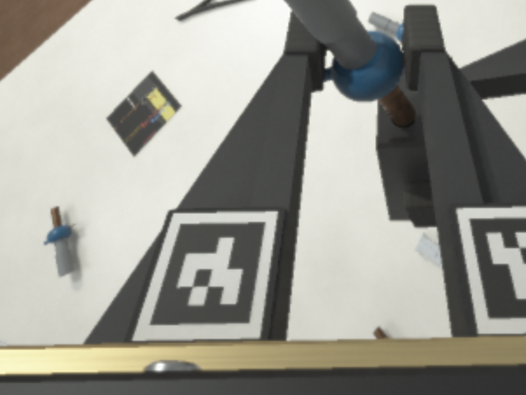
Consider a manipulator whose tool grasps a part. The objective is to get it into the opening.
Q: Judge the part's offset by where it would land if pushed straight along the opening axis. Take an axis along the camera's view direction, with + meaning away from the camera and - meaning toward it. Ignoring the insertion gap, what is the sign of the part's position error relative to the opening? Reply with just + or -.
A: -

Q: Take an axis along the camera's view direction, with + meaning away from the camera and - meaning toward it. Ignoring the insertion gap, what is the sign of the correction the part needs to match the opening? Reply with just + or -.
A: +

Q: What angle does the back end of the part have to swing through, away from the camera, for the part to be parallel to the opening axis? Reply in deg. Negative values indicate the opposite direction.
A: 1

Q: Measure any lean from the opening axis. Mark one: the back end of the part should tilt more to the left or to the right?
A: right

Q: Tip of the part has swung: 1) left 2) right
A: 2
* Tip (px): [404, 115]
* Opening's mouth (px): [403, 117]
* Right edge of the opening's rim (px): [416, 115]
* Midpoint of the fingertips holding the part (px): [364, 26]
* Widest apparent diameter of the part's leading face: 24 px
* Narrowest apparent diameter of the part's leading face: 19 px
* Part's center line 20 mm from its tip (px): [371, 71]
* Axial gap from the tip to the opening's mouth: 2.4 mm
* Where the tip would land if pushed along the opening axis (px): [405, 120]
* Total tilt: 20 deg
